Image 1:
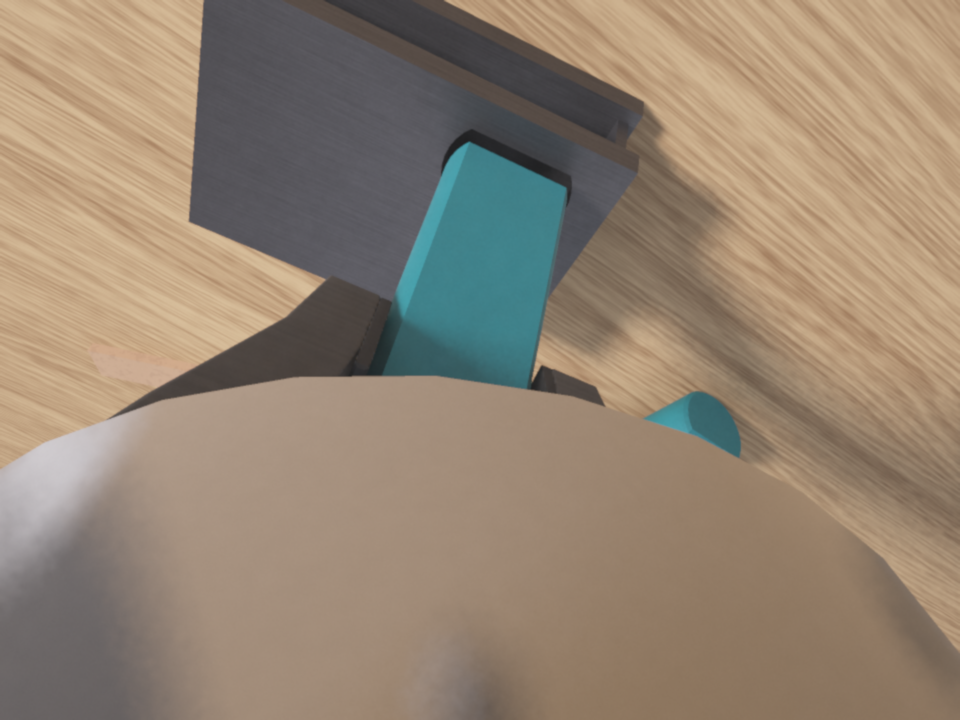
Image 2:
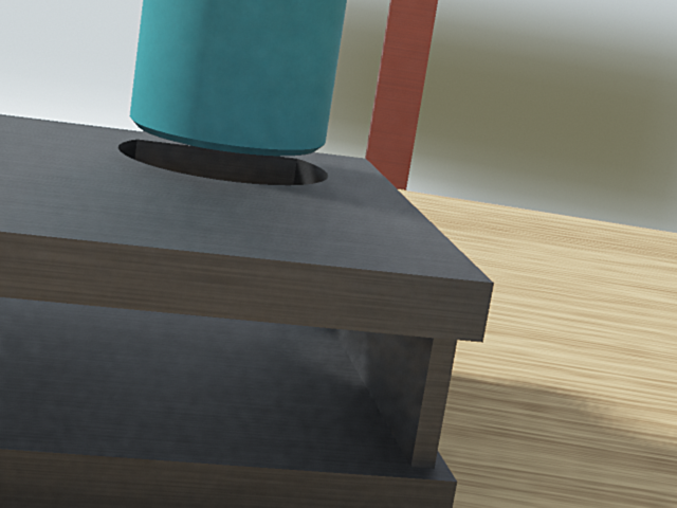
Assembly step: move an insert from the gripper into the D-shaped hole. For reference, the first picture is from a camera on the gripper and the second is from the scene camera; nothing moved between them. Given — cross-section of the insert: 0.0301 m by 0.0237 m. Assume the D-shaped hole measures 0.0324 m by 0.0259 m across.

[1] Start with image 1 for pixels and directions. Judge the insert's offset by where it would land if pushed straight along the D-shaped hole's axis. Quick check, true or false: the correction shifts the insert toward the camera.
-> False
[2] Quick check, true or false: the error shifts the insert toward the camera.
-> True
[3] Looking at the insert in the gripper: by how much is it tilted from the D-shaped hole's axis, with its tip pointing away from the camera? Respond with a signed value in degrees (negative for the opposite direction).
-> 0
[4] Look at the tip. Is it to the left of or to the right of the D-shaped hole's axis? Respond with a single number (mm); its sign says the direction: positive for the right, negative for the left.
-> 0.2
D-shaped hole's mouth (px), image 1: (505,183)
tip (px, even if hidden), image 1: (504,189)
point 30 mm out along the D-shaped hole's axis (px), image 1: (481,264)
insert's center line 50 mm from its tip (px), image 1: (460,342)
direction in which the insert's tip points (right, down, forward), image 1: [0.20, -0.75, 0.63]
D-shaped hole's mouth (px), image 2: (224,160)
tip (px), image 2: (227,136)
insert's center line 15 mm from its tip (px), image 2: (240,38)
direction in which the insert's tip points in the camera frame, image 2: [-0.15, 0.96, 0.23]
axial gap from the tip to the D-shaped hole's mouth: 3.6 mm
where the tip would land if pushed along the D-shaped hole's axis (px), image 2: (224,159)
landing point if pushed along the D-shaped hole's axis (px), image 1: (507,180)
